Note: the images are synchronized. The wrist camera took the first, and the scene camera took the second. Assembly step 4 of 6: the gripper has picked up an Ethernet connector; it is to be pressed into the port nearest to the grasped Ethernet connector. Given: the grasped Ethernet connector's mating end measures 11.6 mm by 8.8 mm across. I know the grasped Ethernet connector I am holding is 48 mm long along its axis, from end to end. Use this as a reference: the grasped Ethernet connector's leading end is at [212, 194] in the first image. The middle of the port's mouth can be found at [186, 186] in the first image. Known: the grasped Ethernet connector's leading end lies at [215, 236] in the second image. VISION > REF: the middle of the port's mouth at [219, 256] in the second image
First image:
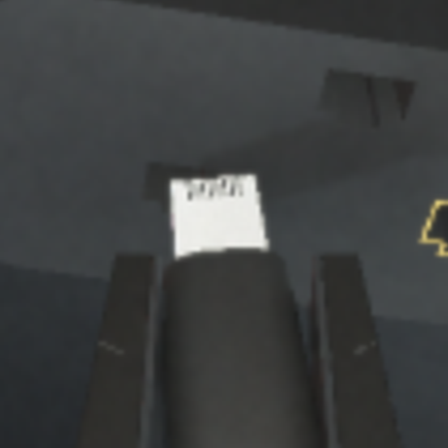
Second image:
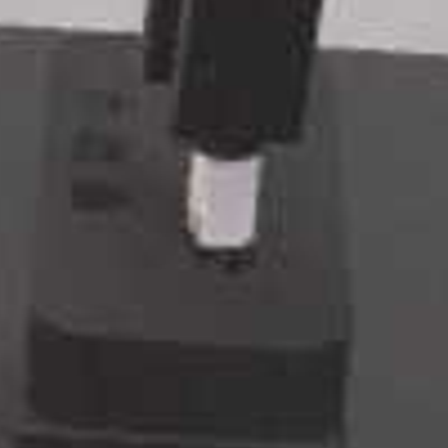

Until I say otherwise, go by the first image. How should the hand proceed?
Swing the Ethernet connector's tail end 6° left, pivoting on its tip. Roll it 11° clockwise, as seen from its tail end. Move the Ethernet connector 3.7 mm left. Then guide it straight in.
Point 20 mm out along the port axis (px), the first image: [182, 297]
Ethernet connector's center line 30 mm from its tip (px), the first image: [236, 377]
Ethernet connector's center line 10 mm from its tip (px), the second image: [220, 176]
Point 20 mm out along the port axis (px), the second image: [230, 140]
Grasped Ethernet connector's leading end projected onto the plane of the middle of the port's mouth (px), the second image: [214, 247]
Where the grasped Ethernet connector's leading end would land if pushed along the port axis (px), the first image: [212, 185]
